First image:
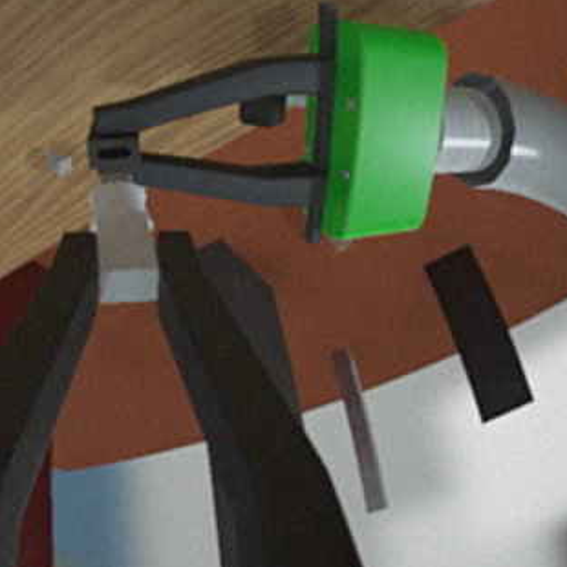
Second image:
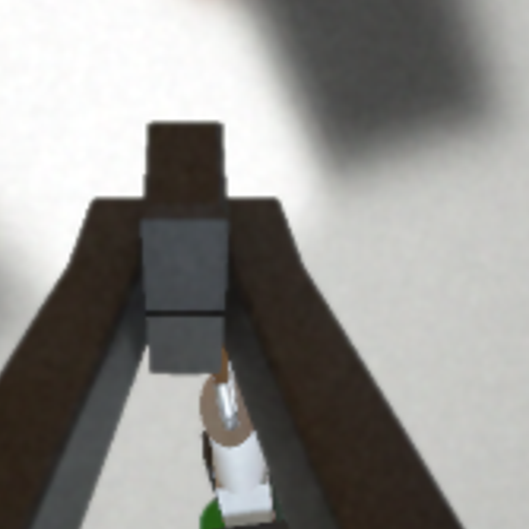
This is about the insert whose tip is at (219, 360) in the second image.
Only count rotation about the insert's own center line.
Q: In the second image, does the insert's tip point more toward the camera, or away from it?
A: Toward
